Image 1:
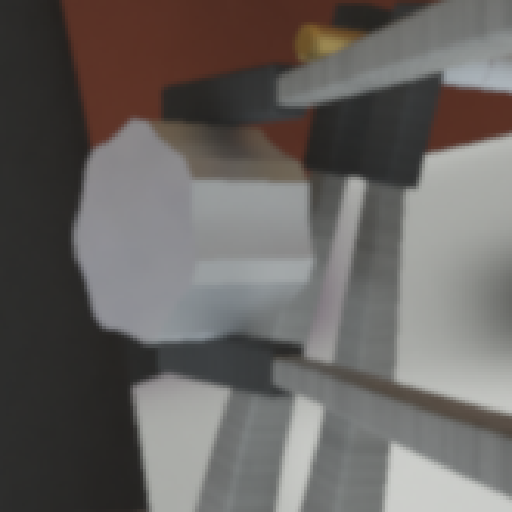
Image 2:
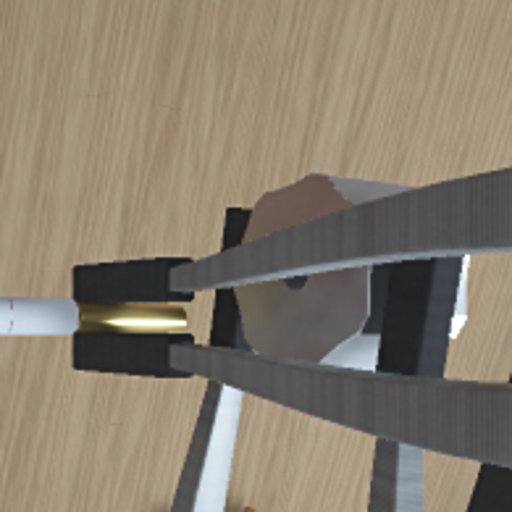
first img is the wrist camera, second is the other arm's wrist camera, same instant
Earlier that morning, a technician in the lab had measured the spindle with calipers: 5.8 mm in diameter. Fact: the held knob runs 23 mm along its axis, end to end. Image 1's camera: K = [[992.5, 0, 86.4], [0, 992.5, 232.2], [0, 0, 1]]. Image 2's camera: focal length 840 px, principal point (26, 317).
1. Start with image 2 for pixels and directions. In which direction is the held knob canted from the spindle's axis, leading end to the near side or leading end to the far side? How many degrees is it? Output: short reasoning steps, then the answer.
Leading end at (295, 273)
20 mm back along its center line: (375, 279)
If it were straight, that would be at (375, 277)
The difference has a component of 0.4 px to the near side
At about 4.3 px/mm, that's 0.4 / 4.3 = 0.1 mm
Its back end leans asin(0.1 / 20) = 0° that way
Answer: 0 degrees
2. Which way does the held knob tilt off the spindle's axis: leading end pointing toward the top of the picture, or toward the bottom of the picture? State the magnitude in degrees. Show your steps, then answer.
Leading end at (295, 273)
20 mm back along its center line: (375, 279)
If it were straight, that would be at (375, 277)
The difference has a component of 1.3 px toward the bottom of the picture
At about 5.29 px/mm, that's 1.3 / 5.29 = 0.2 mm
Its back end leans asin(0.2 / 20) = 1° that way, so its leading end points toward the top of the picture
Answer: 1 degree up
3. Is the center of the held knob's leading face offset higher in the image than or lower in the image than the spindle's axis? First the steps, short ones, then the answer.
Leading end at (295, 273), spindle at (180, 319)
Gap along the axis ≈ 0.7 mm
Pushed straight on, it lands at (292, 273)
Its miss has a component of 49.1 px toward the top of the picture
Scale that way ≈ 5.11 px/mm
Offset = 49.1 / 5.11 = 9.6 mm
Answer: higher
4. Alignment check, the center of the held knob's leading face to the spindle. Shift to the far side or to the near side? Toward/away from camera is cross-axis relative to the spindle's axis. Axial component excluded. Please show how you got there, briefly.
Image 2: leading end at (295, 273), spindle at (180, 319)
Image 1: leading end at (243, 231), spindle at (304, 42)
Let g be the gap along the axis, d the offset away from image 2's camera, and s the offset downward in image 2
s ≈ -9.6 mm
In image 2 it looks 20.0 mm out along the axis: 0.8 g - 0.6 d - 0.02 s = 20.0
In image 1 it looks 33.2 mm across the axis (down is positive): -0.99 d - 0.11 s = 33.2
Solving: g = 0.4 mm, d = -32.5 mm
Answer: far side
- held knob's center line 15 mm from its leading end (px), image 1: (173, 231)
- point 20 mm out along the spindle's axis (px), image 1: (205, 28)
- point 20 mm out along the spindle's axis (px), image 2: (253, 320)
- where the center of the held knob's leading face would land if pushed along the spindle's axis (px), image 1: (246, 231)
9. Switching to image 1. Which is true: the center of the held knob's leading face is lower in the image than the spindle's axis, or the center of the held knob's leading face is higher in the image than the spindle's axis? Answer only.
lower
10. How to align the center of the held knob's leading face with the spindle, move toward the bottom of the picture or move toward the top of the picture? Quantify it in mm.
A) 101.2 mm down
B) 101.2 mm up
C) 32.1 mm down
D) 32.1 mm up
D
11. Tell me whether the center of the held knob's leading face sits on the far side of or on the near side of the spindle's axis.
far side
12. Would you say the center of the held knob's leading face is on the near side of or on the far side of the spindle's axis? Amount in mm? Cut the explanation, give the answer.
10.2 mm to the far side
